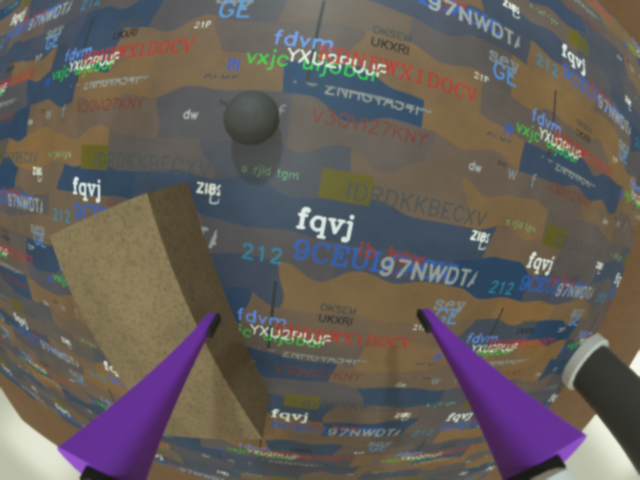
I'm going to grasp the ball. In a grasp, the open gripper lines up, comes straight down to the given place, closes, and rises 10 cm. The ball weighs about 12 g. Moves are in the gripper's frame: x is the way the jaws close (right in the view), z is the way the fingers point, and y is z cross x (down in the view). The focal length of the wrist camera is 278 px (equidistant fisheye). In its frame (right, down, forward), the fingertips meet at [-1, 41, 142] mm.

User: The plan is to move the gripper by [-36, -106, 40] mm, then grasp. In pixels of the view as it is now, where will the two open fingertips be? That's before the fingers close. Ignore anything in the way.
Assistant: [172, 127] and [344, 113]

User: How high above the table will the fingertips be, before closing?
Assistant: 17 mm

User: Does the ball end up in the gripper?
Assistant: Yes.

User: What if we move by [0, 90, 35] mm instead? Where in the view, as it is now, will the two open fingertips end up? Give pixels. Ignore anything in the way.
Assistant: [254, 383] and [385, 380]

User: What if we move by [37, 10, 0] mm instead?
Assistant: [288, 333] and [469, 320]
